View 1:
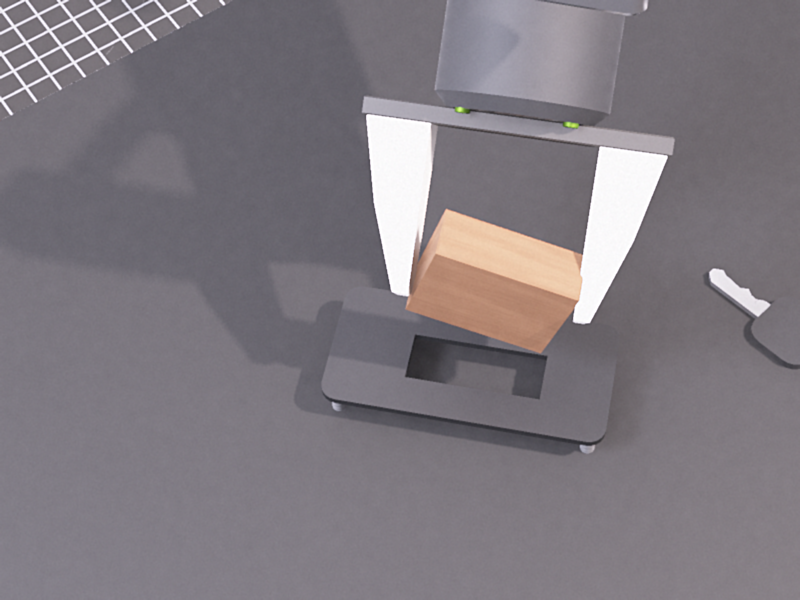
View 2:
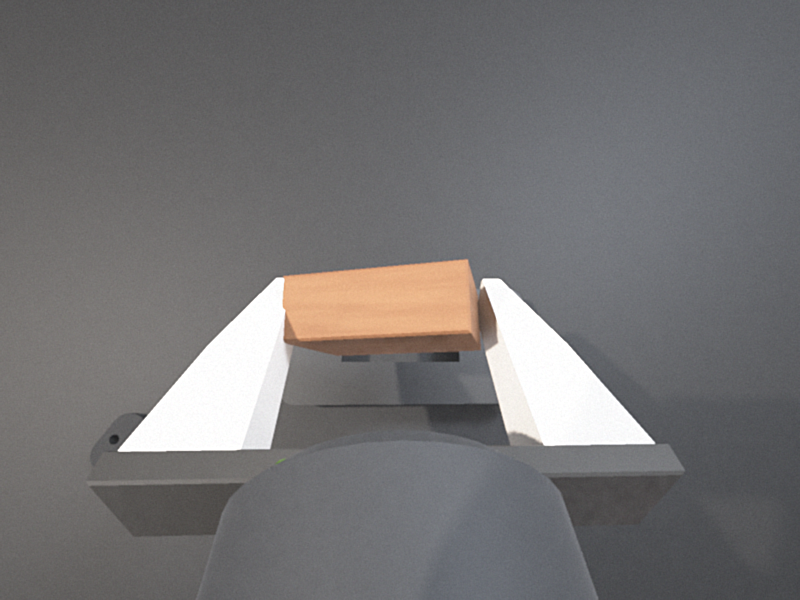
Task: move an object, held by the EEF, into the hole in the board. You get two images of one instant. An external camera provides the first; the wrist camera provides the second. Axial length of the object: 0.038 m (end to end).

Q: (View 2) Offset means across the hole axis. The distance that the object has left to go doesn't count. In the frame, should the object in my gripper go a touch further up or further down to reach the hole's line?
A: up
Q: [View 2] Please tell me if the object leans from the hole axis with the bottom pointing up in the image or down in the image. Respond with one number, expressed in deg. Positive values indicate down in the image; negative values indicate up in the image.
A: -1
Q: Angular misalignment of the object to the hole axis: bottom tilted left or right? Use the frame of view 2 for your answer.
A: Right
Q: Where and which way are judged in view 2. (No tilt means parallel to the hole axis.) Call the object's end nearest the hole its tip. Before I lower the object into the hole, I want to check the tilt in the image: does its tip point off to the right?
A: Yes
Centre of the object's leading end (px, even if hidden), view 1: x=477, y=310
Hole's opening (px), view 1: x=476, y=366
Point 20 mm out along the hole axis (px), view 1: x=476, y=337
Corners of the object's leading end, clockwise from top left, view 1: x=416, y=269, x=545, y=312, x=538, y=351, x=407, y=309
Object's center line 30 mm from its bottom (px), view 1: x=505, y=266
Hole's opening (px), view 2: x=400, y=340
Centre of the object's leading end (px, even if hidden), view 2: x=405, y=327
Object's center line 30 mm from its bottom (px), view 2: x=378, y=308
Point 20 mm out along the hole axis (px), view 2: x=403, y=331
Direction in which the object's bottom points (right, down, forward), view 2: [0.25, 0.22, 0.94]
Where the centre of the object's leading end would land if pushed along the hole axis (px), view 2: x=400, y=342
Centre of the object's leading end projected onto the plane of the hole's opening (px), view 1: x=477, y=363
